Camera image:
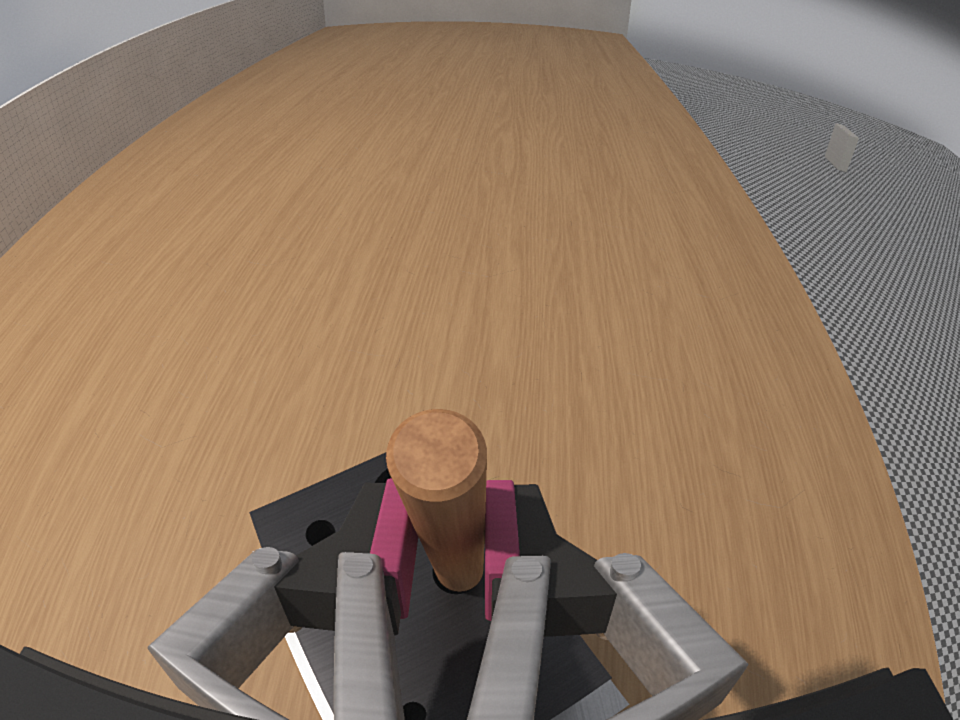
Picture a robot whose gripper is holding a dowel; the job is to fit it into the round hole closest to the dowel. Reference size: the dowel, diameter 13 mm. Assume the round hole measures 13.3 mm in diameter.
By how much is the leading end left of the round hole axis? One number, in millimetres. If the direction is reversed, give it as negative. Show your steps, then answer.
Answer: Leading end at [459, 569], round hole at [456, 572]
Gap along the axis ≈ 2.3 mm
Pushed straight in, it lands at [459, 571]
Its miss has a component of 3.8 px right
Scale that way ≈ 3.59 px/mm
Offset = 3.8 / 3.59 = 1.1 mm
Answer: -1.1
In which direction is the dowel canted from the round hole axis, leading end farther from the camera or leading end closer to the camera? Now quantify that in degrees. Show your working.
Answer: If it were straight, the dowel would be seen about 21° from end-on
It's seen about 11° from end-on
Its top leans 21 - 11 = 10° closer to the camera, so its leading end points farther from the camera
Answer: 10° farther
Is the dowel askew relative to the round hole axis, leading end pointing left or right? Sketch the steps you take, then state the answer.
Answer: Leading end at [459, 569]
50 mm back along its center line: [449, 520]
If it were straight, that would be at [455, 478]
The difference has a component of 8.0 px left
At about 5.31 px/mm, that's 8.0 / 5.31 = 1.5 mm
Its top leans asin(1.5 / 50) = 2° that way, so its leading end points right
Answer: right
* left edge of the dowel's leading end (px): [440, 570]
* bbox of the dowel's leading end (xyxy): [440, 550, 479, 587]
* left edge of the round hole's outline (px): [432, 573]
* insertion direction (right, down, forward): [-0.02, 0.69, 0.73]
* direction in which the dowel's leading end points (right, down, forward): [0.00, 0.55, 0.84]
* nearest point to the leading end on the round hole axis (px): [455, 569]
